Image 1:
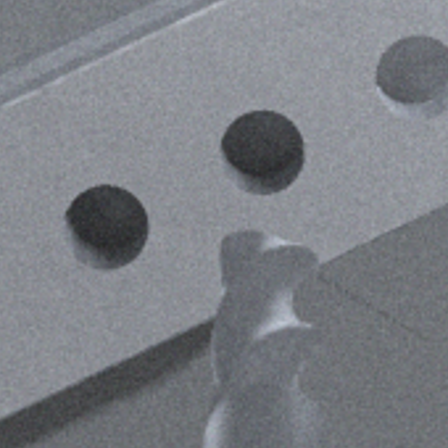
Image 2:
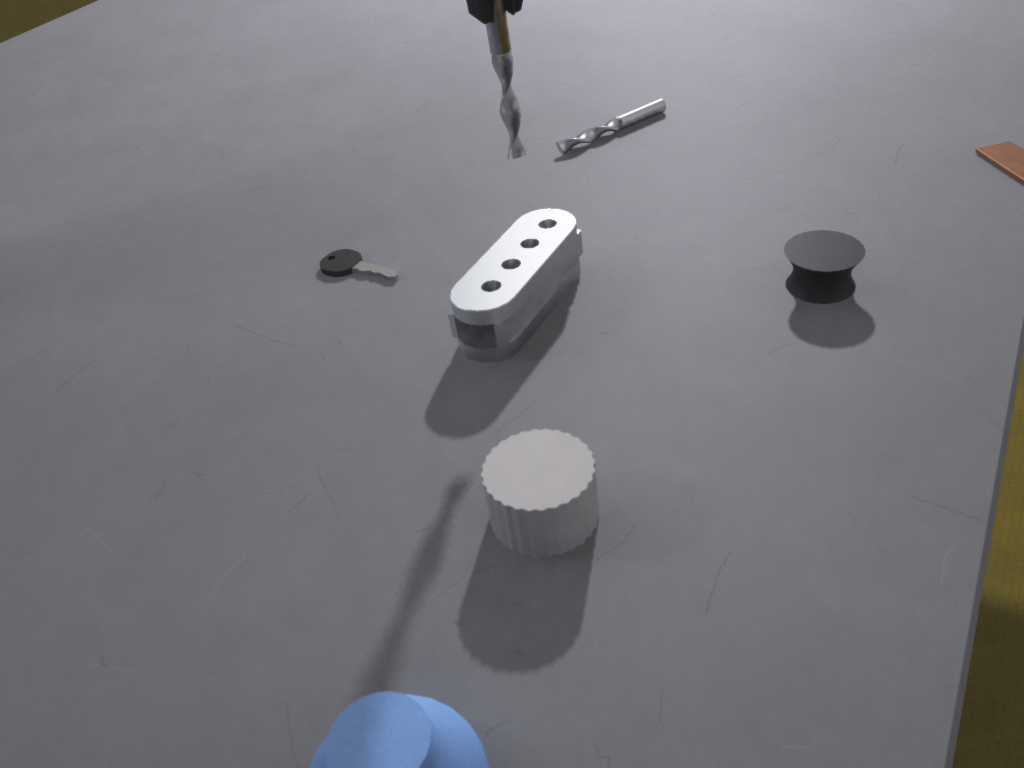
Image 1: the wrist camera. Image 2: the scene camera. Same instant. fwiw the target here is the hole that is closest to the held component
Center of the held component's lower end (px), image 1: (268, 257)
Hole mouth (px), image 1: (262, 152)
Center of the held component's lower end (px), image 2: (517, 156)
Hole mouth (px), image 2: (529, 243)
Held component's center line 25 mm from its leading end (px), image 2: (508, 100)
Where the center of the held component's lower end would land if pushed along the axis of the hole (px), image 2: (528, 242)
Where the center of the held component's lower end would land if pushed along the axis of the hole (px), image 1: (262, 138)

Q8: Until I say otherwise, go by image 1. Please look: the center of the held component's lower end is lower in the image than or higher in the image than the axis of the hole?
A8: Higher

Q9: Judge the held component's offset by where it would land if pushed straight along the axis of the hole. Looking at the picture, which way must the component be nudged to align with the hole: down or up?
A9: Down

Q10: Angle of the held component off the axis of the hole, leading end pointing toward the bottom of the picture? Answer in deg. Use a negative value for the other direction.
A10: +1

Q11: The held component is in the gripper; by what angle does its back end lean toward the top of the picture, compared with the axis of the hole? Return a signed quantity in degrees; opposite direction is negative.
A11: +1

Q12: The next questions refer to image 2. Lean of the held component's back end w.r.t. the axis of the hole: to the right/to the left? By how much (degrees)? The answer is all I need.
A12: Left, 1 degree
